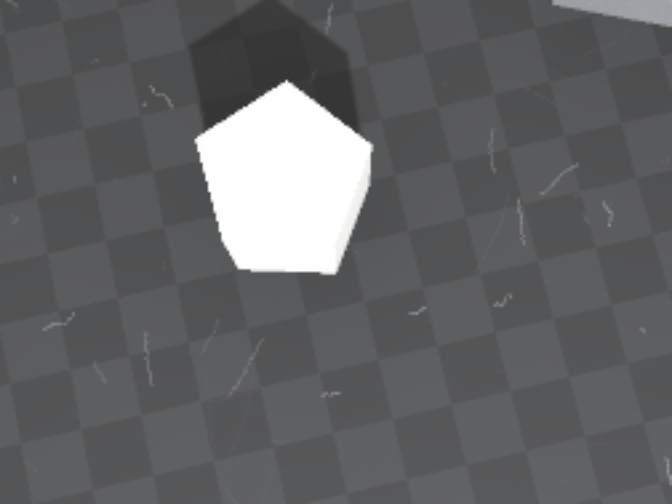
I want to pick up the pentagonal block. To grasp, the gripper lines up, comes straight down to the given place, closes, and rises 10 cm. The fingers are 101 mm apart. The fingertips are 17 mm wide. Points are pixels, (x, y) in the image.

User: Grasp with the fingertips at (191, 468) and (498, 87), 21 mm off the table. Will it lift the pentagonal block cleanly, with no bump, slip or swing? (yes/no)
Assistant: no
